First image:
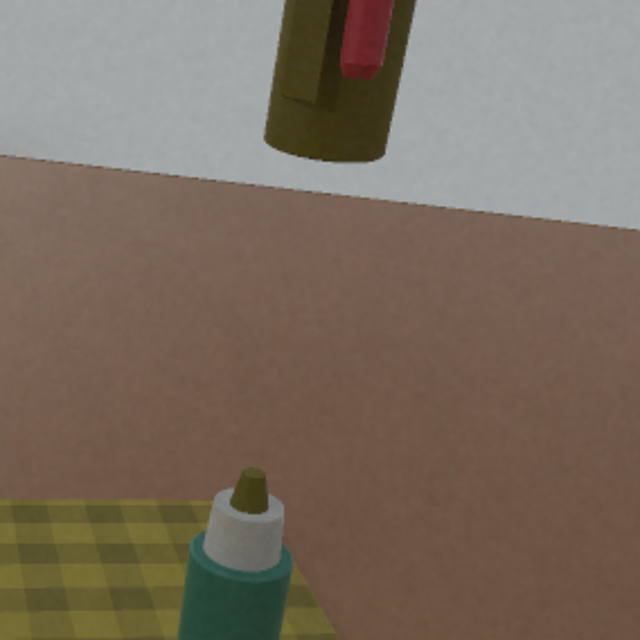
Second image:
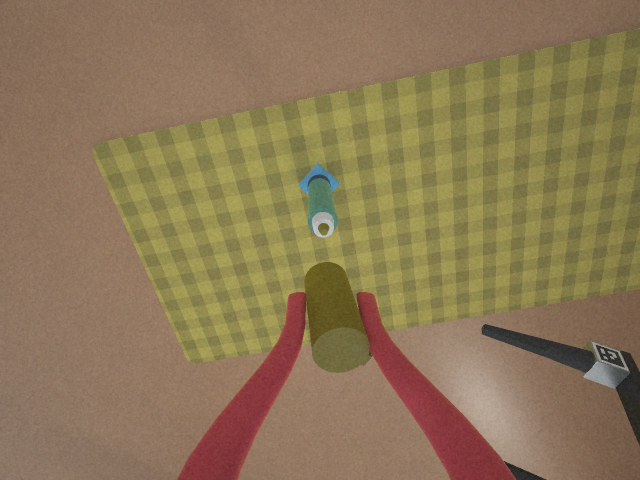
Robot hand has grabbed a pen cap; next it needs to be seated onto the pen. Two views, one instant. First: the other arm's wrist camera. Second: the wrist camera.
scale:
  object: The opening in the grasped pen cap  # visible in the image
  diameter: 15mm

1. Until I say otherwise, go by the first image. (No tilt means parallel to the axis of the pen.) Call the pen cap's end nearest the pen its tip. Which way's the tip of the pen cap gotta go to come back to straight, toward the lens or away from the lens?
Toward

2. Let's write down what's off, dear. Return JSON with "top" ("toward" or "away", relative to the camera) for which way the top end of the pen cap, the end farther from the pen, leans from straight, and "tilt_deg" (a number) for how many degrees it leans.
{"top": "toward", "tilt_deg": 4}

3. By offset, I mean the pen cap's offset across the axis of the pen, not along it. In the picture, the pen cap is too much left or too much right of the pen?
Too much right

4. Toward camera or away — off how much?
2.2 mm away from the camera.

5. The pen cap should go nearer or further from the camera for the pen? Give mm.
Nearer, 2.2 mm.
